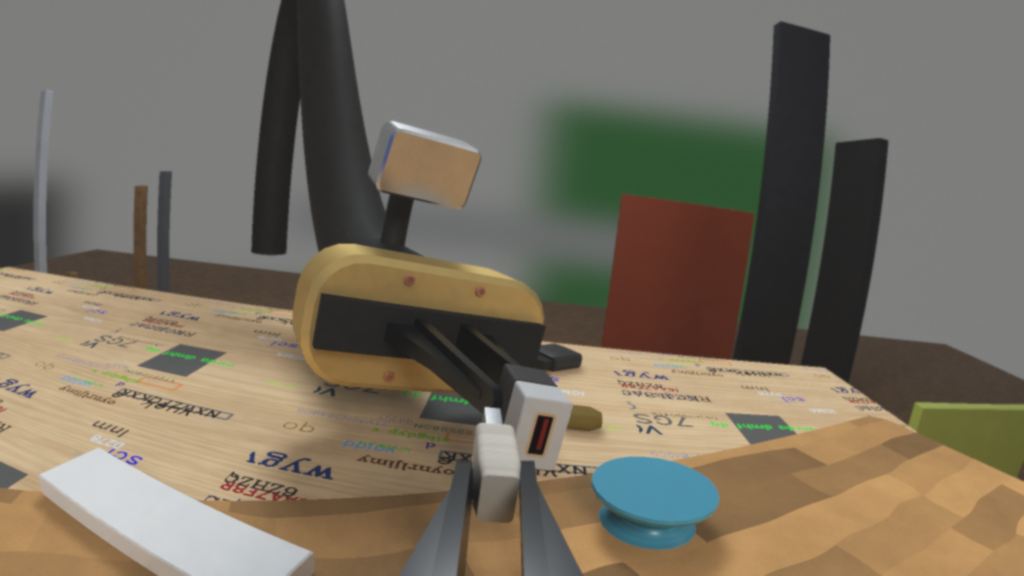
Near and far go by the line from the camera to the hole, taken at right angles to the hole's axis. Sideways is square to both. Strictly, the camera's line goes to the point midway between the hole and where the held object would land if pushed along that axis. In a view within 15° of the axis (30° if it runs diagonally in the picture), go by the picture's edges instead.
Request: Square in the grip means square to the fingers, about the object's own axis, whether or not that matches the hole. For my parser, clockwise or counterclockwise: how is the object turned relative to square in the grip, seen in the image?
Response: clockwise
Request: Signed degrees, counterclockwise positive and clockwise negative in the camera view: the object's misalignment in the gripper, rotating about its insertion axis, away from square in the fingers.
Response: -8°
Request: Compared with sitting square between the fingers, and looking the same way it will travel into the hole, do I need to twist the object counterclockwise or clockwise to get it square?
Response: counterclockwise
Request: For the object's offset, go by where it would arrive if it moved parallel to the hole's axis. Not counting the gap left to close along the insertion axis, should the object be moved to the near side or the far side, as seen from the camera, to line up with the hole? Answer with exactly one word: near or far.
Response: far
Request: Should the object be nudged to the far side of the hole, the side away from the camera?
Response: Yes
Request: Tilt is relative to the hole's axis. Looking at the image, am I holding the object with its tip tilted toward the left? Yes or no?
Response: No
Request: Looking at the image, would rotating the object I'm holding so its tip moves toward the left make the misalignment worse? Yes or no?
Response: No
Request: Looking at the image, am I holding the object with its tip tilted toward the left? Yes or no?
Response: No
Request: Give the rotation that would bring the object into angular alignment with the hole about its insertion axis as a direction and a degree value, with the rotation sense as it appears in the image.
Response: clockwise 7 deg
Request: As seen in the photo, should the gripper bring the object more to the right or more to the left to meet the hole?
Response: It should bring it more to the right.
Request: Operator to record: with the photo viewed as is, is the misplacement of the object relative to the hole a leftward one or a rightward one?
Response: Leftward
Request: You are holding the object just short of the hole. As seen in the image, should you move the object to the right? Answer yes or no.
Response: Yes
